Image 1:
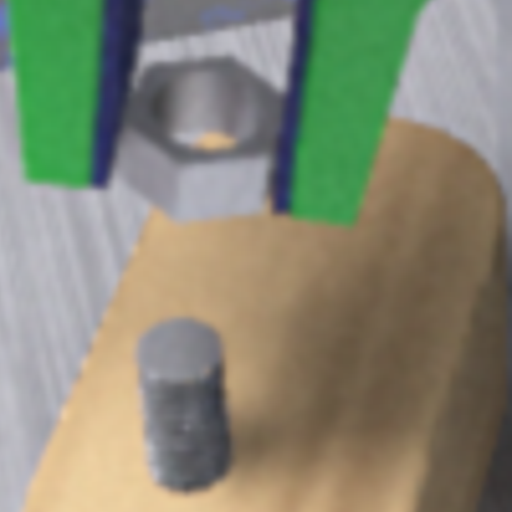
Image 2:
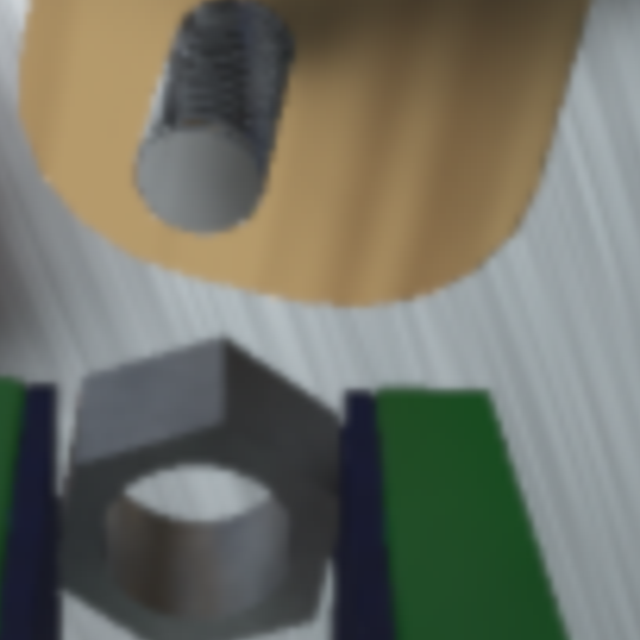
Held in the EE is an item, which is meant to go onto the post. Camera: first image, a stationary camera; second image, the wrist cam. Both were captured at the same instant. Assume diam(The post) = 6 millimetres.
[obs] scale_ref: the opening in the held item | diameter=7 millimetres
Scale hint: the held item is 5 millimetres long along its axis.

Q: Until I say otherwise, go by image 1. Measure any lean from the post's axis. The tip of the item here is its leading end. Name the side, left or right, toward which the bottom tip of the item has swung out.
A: left
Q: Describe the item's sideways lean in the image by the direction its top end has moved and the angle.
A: Right, 8°
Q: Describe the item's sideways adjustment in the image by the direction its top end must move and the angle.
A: Left, 8°
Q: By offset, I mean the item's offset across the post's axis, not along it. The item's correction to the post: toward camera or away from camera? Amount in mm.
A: Away from camera, 1 mm.
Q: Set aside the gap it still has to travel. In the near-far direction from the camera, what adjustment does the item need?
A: Move it farther from the camera.
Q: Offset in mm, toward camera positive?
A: 1 mm
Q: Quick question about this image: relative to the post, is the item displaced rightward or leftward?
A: It's displaced rightward.
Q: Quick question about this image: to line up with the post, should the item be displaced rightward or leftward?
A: It should be displaced leftward.
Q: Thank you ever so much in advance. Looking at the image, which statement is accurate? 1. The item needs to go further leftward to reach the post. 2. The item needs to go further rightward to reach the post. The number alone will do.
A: 1
